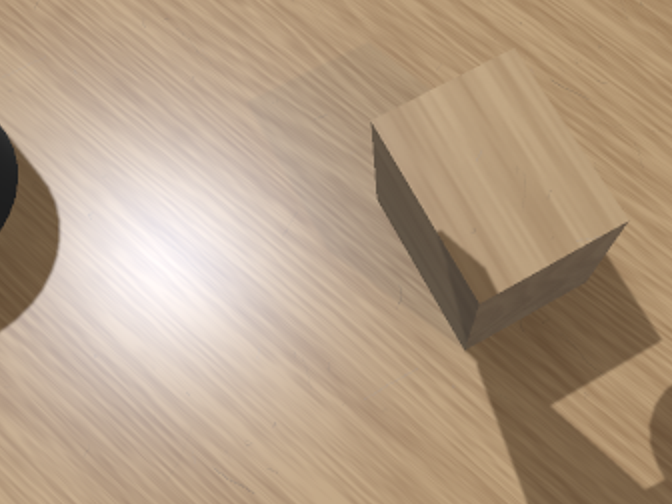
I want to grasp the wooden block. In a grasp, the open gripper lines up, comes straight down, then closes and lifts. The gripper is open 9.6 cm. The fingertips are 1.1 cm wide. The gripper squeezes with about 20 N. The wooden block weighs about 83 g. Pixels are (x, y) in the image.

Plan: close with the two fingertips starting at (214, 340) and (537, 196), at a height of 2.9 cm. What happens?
A finger hits the wooden block on the way in.
